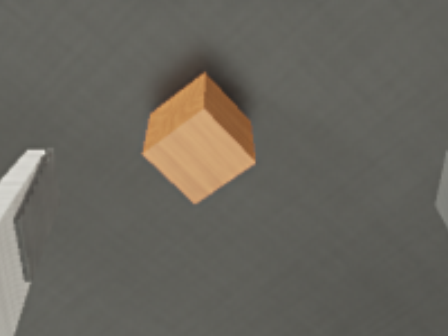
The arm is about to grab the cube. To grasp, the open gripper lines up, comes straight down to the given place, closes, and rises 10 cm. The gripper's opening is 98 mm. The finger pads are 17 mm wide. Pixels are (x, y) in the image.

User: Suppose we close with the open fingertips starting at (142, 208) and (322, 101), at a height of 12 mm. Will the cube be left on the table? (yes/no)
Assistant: no
